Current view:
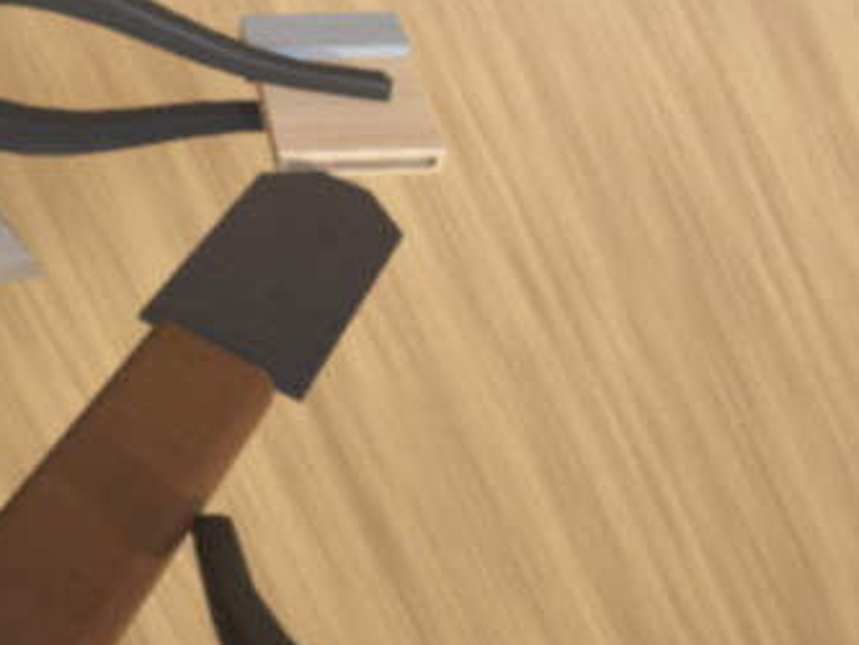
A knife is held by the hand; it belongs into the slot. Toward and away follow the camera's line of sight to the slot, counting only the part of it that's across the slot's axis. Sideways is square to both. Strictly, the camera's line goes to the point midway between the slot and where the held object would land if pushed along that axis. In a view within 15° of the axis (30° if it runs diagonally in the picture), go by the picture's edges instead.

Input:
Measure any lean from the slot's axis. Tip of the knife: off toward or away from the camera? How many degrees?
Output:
Away, 17.2°
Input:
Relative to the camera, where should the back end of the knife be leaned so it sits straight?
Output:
Away from the camera
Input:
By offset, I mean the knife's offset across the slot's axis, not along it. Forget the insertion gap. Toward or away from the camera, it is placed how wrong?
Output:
Too much toward the camera
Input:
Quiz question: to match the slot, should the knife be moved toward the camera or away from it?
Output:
Away from it
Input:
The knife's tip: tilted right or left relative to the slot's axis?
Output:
right
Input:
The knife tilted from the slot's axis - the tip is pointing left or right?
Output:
right
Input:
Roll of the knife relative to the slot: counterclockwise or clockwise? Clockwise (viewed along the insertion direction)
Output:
clockwise
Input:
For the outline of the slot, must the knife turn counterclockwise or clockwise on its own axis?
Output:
counterclockwise
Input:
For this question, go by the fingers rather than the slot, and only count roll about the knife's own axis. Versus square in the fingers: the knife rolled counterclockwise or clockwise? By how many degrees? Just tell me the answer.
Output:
clockwise, 3.6 degrees
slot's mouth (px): [361, 165]
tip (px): [346, 181]
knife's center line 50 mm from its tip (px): [217, 357]
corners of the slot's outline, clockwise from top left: [287, 161], [436, 157], [434, 168], [286, 172]
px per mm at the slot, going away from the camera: 4.1
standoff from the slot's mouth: 9 mm
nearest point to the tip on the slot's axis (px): [372, 197]
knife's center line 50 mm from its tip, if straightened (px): [420, 418]
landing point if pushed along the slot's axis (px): [336, 149]
